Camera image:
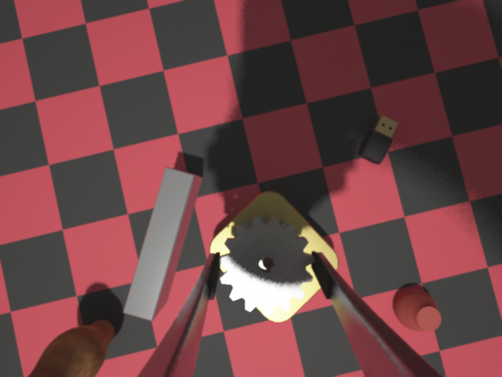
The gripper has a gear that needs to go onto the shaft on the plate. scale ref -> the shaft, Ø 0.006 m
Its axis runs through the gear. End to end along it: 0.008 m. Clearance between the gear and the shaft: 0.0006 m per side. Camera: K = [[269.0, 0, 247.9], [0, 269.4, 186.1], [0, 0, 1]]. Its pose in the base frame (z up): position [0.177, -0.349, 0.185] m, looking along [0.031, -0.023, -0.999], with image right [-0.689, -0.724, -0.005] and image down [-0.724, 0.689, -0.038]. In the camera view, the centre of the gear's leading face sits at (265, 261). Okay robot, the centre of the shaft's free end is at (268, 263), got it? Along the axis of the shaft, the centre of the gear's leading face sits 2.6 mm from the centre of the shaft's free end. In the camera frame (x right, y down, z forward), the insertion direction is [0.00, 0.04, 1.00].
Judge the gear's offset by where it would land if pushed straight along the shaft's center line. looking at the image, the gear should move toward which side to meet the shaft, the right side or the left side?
the right side
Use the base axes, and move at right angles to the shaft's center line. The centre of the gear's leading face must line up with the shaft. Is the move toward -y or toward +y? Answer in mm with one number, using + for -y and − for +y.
+0.1
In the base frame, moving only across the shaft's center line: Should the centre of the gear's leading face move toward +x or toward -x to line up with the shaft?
-x
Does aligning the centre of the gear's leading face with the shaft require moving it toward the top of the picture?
no
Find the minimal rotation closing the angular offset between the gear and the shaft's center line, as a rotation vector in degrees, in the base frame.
[-1, -1, 0]
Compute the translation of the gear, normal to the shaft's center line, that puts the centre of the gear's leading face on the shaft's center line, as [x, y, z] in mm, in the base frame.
[-1.9, -0.1, 0.0]
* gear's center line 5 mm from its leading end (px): (266, 263)
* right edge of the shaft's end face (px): (274, 263)
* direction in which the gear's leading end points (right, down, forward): [0.00, 0.06, 1.00]
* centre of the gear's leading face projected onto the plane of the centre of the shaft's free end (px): (265, 260)
